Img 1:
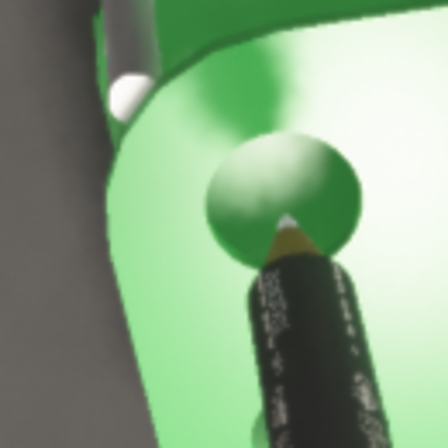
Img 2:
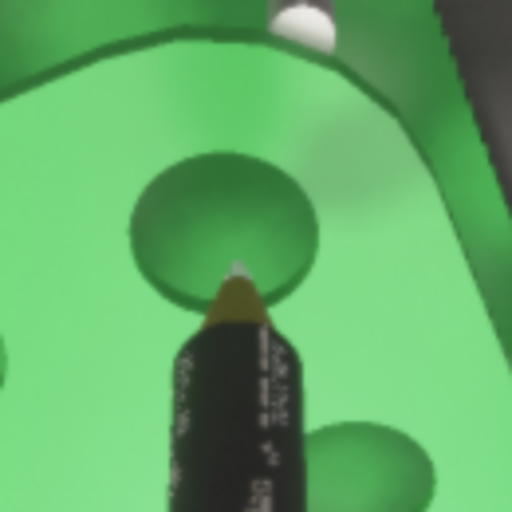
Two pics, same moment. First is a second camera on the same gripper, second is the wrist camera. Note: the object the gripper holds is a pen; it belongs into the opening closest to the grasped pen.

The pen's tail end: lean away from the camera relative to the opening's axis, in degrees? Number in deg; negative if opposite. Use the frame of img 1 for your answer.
0
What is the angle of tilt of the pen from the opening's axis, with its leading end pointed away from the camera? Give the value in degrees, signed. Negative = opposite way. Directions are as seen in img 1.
0
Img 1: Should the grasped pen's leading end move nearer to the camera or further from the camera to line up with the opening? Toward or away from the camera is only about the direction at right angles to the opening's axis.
further
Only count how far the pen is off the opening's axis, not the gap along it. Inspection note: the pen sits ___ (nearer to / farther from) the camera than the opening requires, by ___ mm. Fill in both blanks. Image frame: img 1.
Nearer to, 1.4 mm
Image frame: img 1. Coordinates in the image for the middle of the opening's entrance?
(285, 205)
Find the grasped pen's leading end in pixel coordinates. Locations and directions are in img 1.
(285, 220)
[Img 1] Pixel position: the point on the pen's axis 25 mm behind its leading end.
(318, 385)
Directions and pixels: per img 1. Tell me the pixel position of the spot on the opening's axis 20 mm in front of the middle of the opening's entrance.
(309, 330)
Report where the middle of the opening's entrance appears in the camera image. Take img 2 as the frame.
(224, 238)
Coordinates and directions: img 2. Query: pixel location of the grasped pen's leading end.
(238, 265)
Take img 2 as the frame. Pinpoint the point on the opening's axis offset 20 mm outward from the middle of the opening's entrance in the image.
(221, 406)
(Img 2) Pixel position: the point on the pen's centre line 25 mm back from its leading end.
(237, 488)
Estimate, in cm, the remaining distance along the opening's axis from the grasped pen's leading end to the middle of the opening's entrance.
0.45 cm
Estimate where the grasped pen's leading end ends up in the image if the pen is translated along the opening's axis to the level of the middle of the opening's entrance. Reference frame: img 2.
(238, 229)
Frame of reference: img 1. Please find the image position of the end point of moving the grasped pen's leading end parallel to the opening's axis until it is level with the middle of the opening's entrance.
(280, 193)
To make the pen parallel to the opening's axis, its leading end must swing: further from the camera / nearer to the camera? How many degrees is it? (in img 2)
0°
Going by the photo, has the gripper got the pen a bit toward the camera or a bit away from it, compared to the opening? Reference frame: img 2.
A bit toward the camera, 0.8 mm.
